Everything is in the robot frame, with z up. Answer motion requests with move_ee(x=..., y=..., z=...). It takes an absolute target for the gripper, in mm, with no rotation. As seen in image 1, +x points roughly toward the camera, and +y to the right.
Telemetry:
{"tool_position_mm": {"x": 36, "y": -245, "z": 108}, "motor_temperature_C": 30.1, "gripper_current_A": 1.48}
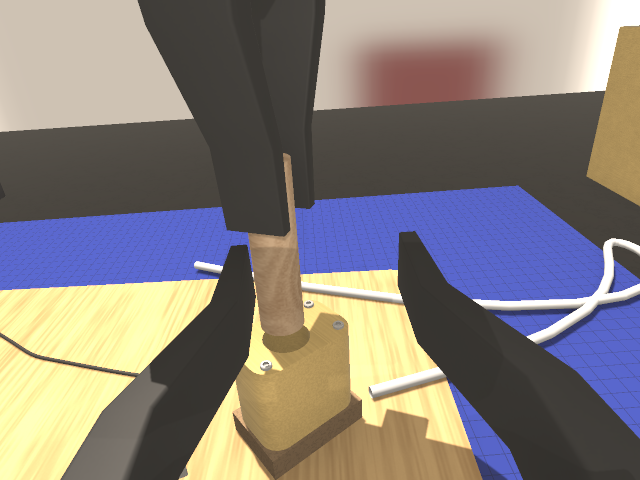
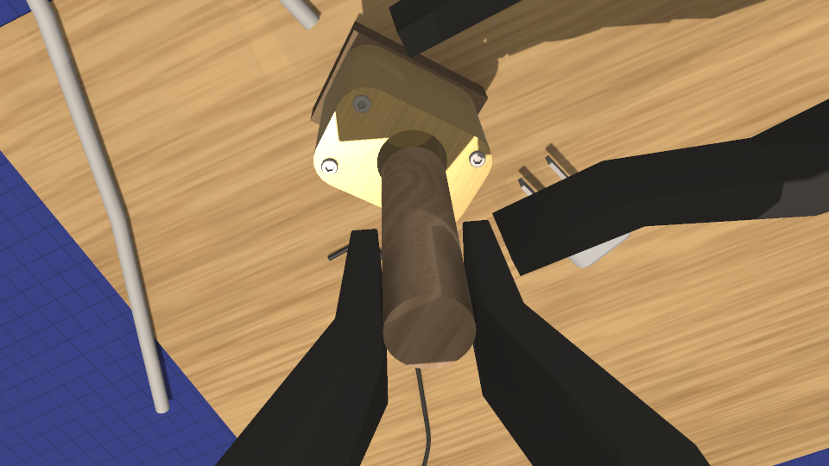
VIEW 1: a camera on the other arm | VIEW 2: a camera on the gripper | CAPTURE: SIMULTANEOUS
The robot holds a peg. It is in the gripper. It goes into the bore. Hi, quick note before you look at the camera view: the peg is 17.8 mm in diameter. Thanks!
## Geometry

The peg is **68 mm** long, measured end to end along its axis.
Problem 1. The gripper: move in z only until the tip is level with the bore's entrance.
move_ee(x=36, y=-245, z=101)
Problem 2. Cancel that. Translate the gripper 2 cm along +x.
move_ee(x=56, y=-245, z=108)
